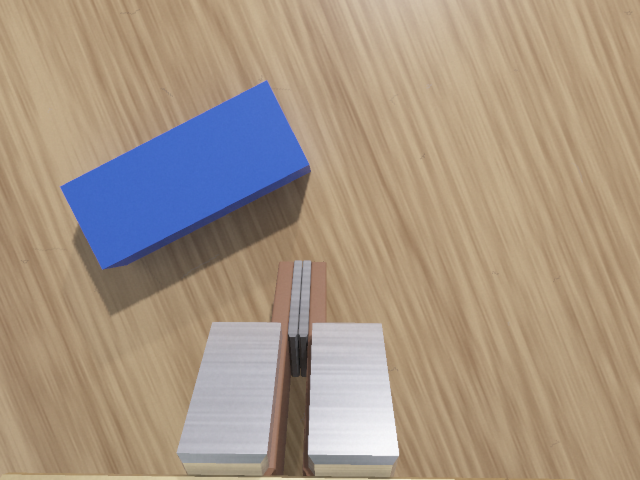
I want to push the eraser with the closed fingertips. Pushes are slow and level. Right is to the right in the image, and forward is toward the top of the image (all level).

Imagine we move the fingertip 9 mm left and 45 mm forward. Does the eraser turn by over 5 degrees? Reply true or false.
true
